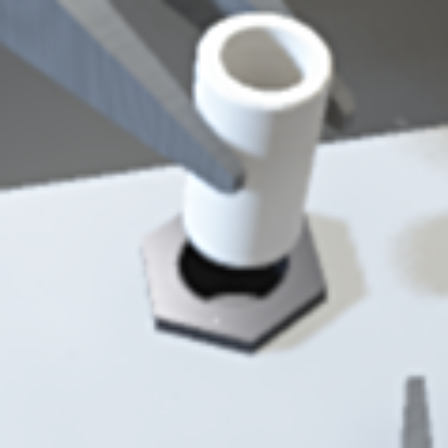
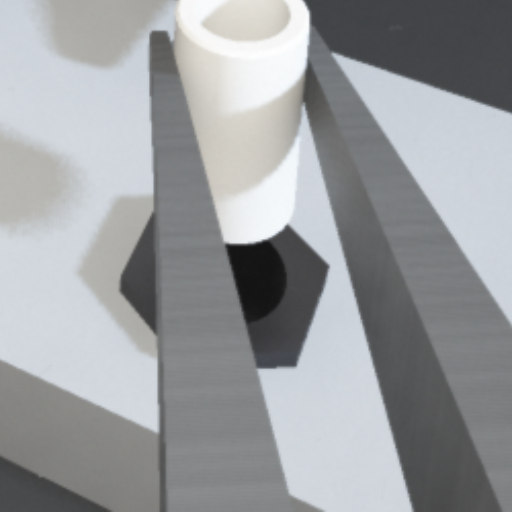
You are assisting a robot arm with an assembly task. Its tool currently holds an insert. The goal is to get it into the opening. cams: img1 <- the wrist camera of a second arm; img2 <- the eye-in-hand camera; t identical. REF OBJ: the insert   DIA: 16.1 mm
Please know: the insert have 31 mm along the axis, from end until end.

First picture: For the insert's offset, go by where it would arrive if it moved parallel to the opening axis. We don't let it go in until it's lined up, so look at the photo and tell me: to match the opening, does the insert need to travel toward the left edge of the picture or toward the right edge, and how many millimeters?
Toward the left edge, 1.6 mm
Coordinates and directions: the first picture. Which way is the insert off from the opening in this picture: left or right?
right
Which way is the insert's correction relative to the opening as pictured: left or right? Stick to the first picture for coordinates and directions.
Left
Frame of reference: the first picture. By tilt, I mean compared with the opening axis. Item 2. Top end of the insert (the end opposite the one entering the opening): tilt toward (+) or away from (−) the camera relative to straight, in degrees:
3°
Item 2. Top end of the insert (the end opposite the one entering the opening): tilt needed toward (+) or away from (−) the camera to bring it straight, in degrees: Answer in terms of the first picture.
-3°
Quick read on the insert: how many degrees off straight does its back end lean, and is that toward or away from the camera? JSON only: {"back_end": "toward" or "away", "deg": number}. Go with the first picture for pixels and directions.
{"back_end": "toward", "deg": 3}
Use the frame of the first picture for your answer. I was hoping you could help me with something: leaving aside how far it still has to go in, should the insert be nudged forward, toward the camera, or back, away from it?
back
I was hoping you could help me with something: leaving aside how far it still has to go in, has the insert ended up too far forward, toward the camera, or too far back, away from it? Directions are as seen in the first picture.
forward
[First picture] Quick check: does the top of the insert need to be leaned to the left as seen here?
Yes.
